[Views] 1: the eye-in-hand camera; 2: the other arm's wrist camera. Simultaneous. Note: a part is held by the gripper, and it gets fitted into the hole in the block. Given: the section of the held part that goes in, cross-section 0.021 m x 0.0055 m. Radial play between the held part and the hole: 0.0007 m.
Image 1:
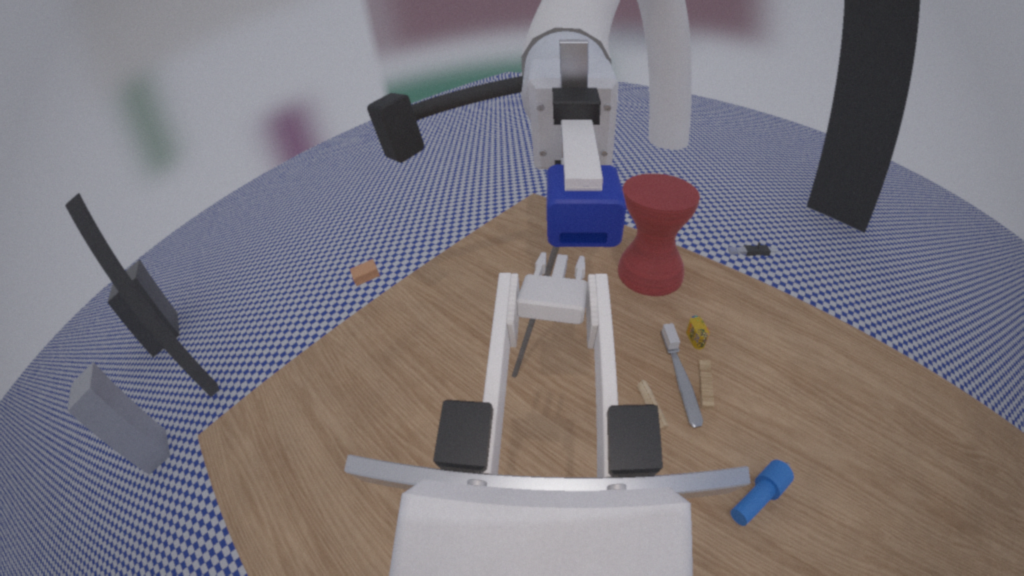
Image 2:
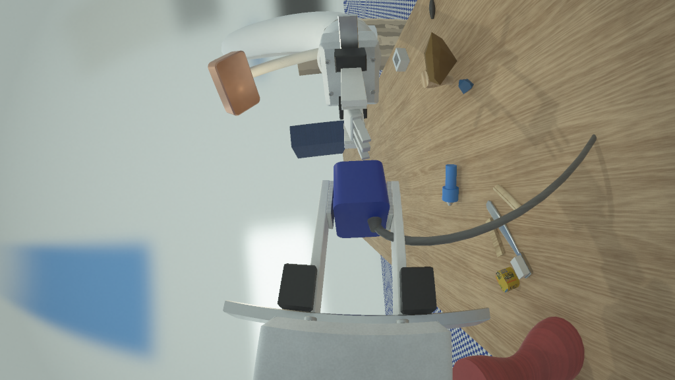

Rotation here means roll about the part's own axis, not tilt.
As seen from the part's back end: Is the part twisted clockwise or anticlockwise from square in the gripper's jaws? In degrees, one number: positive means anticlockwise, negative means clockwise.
-1
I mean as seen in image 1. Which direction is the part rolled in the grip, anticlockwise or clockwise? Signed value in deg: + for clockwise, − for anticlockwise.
1
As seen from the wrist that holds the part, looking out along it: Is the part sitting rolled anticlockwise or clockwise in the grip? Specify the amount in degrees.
Clockwise, 1°
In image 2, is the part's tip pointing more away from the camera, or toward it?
Toward
